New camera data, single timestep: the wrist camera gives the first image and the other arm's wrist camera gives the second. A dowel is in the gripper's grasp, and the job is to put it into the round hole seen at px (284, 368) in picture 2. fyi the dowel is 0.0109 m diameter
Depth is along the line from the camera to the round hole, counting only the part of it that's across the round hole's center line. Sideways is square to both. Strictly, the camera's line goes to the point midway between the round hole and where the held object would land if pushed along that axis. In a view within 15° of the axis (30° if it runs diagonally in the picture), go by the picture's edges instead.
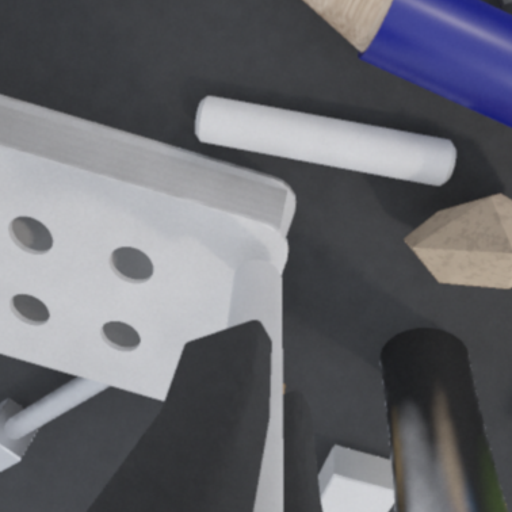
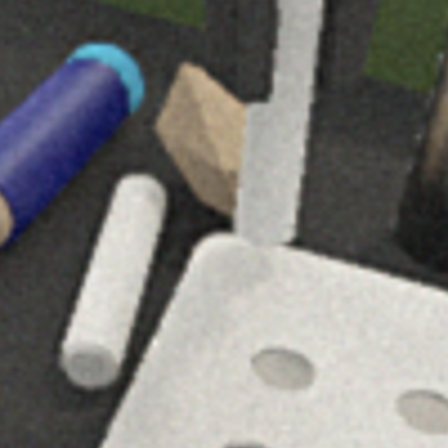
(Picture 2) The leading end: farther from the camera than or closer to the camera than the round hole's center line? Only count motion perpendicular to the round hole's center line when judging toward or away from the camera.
Farther
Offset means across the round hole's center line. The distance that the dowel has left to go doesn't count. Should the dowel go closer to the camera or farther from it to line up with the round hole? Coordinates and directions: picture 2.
Closer
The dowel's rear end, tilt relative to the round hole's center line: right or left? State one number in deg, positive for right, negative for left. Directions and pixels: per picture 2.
-5
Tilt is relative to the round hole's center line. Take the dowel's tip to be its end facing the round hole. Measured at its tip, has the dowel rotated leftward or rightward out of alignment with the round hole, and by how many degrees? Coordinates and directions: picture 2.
Rightward, 5°
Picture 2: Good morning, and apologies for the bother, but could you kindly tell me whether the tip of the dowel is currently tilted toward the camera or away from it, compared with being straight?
Toward
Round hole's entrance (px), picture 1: [131, 265]
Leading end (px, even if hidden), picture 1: [257, 276]
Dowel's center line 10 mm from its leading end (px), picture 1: [255, 304]
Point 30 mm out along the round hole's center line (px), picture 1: [76, 358]
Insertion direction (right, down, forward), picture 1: [0.14, -0.51, 0.85]
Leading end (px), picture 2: [262, 236]
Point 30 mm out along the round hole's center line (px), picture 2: [319, 223]
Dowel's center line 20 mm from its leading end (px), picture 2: [275, 137]
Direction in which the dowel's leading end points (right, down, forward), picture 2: [-0.01, 0.85, 0.52]
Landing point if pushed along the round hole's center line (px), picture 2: [258, 255]
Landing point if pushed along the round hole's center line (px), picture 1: [260, 265]
